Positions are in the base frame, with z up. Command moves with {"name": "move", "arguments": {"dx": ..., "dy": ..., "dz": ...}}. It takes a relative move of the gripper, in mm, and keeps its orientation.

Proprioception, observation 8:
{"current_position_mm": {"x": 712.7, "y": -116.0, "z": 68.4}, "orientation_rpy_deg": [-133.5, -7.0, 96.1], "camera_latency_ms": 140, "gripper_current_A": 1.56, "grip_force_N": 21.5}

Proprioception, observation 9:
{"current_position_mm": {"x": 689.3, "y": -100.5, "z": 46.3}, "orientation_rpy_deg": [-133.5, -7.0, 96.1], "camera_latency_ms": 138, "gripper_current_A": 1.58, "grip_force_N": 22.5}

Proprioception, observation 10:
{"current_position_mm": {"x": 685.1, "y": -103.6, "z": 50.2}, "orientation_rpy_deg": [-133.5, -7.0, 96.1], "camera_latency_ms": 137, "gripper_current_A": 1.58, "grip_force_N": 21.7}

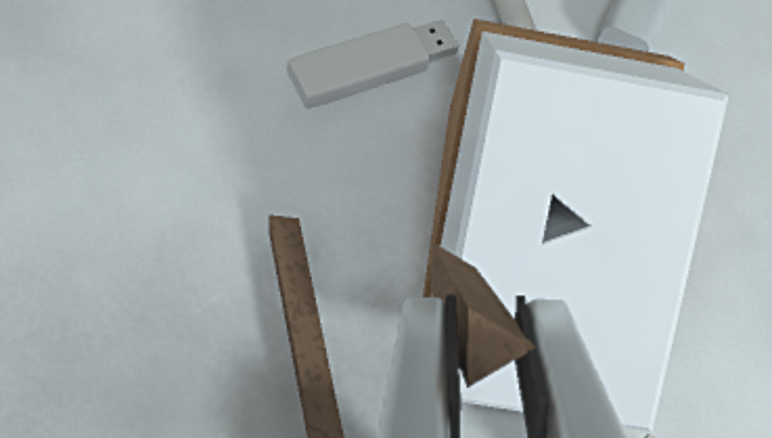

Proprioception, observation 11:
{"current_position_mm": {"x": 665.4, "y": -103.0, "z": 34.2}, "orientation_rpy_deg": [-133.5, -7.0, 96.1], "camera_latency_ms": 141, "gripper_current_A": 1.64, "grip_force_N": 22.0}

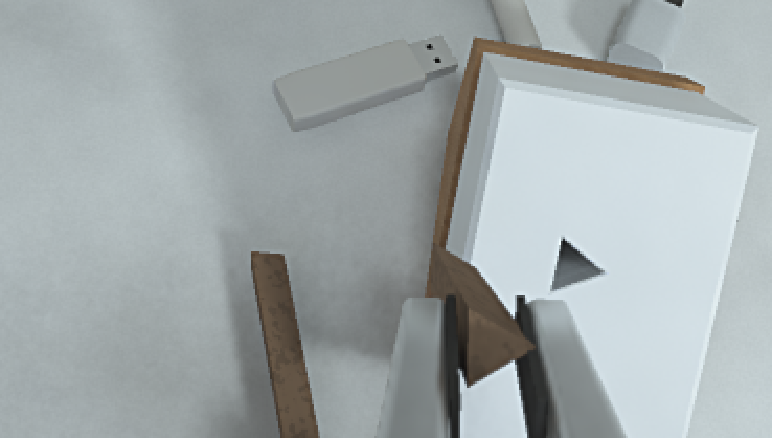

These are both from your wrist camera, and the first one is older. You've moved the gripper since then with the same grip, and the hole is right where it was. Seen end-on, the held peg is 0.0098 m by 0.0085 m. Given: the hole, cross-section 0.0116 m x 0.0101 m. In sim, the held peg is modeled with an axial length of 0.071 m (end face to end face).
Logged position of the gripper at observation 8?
{"x": 712.7, "y": -116.0, "z": 68.4}
